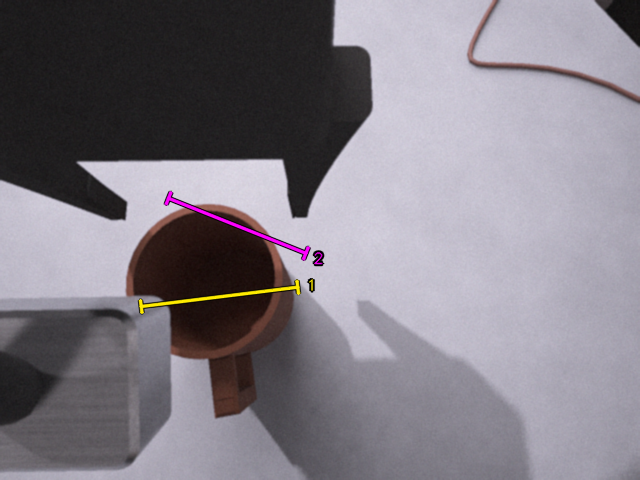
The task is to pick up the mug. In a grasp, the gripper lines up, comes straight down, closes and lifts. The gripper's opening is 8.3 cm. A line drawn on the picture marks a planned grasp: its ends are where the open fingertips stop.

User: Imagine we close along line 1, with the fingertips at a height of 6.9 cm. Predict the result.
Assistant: It's held firmly, and lifts cleanly.
